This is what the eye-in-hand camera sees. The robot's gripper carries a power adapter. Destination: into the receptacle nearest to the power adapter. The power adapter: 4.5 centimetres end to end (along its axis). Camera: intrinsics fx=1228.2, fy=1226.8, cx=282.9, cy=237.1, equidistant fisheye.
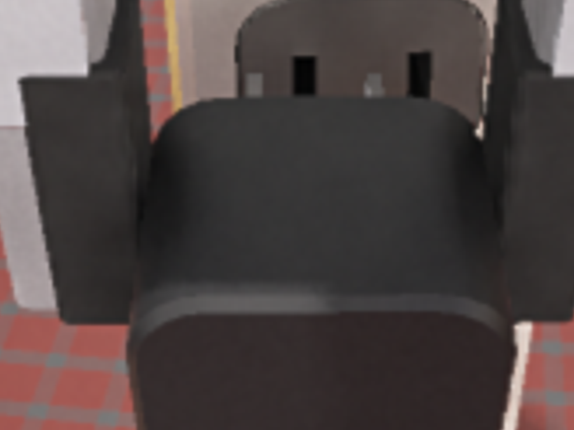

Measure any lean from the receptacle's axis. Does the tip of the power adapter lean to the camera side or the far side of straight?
It leans to the camera side, by 3°.

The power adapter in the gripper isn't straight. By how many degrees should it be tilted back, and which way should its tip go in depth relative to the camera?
3°, tip away from the camera

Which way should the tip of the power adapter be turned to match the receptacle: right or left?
Left

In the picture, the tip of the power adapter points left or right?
right

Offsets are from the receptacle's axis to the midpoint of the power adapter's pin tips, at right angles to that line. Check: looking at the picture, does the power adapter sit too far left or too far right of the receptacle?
Too far left

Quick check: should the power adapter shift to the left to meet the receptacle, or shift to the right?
It should shift to the right.

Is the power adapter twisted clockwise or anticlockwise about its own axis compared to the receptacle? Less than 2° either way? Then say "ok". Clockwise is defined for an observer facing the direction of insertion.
ok

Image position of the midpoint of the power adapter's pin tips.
(314, 94)

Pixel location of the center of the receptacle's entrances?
(362, 83)

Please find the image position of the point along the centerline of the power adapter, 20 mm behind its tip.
(316, 217)

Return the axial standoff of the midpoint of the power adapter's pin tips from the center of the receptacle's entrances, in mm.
2.3

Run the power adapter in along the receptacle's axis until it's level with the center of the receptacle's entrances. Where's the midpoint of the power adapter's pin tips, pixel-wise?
(312, 83)
